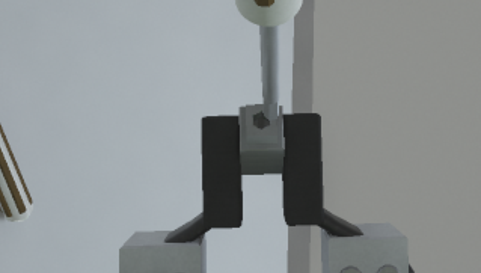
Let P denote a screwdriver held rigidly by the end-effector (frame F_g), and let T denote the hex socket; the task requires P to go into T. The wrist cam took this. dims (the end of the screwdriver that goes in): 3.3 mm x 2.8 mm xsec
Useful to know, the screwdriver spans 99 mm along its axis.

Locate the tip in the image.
x=271, y=113
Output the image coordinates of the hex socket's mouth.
x=261, y=120
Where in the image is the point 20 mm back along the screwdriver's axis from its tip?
x=270, y=76
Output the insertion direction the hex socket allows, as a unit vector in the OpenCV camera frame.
[-0.03, 0.42, 0.91]
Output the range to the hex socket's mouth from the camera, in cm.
17.8 cm
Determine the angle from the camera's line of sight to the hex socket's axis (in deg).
19
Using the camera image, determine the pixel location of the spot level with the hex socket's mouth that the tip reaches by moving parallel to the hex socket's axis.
x=271, y=119
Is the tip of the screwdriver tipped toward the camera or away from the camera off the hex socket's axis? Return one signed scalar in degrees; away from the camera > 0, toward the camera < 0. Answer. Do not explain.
0
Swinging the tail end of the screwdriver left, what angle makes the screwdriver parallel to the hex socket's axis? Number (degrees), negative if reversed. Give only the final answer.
-1
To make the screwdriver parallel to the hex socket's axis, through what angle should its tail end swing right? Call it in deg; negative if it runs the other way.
1
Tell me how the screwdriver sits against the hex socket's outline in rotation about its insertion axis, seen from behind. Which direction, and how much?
Clockwise, 16 degrees
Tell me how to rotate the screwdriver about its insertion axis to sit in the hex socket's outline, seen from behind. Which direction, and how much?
Counterclockwise, 16 degrees
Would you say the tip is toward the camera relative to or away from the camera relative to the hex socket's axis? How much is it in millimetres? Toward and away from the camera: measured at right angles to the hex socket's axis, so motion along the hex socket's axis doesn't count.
0.1 mm away
